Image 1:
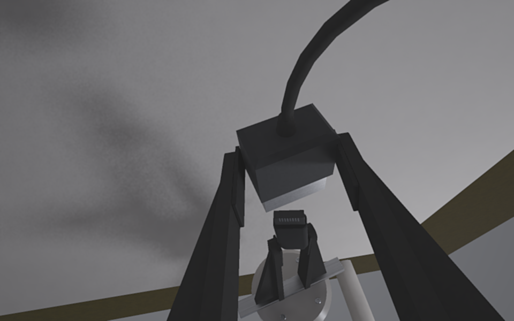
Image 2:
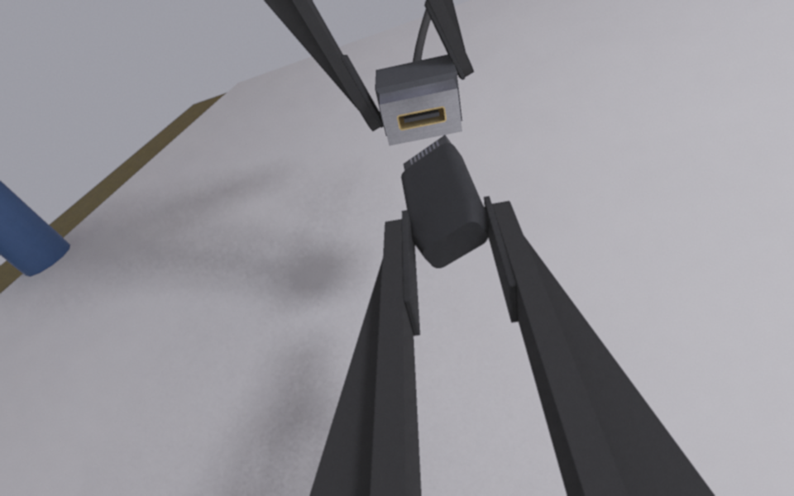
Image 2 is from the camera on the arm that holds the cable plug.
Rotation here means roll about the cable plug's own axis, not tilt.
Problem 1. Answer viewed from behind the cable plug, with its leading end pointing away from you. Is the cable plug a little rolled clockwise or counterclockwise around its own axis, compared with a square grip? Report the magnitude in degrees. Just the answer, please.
counterclockwise, 25°

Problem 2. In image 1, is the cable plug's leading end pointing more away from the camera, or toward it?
toward

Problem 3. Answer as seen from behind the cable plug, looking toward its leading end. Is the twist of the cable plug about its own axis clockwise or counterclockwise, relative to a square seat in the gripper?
counterclockwise

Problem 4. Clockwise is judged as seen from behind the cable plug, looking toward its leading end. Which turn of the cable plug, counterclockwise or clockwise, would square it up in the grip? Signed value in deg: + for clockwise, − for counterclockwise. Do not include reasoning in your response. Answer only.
25
